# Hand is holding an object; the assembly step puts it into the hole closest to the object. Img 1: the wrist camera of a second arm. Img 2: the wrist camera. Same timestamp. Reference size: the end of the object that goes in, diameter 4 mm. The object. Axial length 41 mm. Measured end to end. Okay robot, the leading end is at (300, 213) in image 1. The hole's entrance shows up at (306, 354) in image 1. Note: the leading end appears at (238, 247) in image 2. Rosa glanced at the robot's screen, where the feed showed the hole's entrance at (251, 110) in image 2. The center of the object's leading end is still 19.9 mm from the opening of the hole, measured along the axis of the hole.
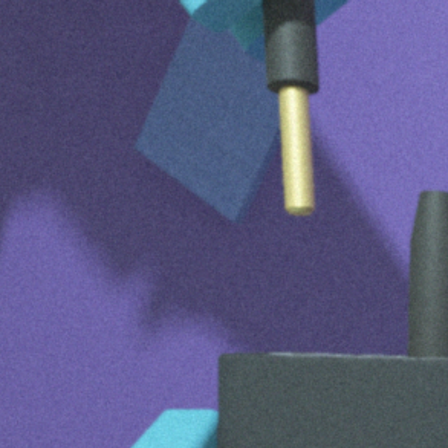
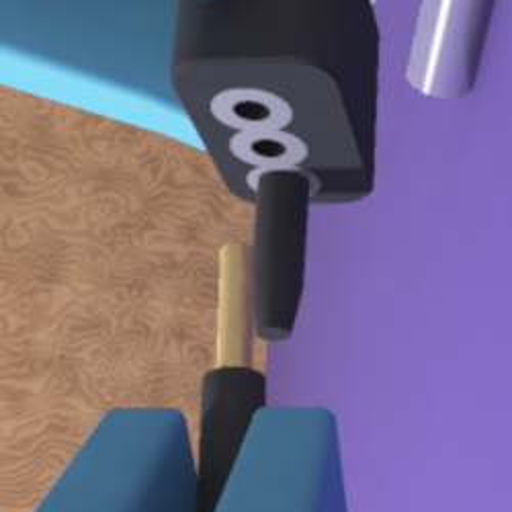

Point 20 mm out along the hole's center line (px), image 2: (240, 252)
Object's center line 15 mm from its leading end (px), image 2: (235, 357)
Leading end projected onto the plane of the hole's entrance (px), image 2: (249, 105)
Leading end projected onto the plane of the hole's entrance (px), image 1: (298, 354)
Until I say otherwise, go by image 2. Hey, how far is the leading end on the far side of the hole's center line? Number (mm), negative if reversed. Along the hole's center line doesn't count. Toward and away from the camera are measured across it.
-1.1
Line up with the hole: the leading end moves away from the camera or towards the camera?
Away
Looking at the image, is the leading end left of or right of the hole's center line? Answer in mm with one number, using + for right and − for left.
-0.3
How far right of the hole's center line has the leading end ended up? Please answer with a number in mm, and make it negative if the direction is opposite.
-0.3
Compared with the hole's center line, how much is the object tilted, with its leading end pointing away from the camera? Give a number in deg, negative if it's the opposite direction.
7
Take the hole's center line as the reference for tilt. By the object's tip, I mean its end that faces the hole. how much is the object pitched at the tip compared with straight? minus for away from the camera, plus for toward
-7°
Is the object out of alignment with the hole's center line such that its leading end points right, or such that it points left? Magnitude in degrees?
3° left
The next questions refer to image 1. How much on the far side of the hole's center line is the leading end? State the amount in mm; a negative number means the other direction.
0.5
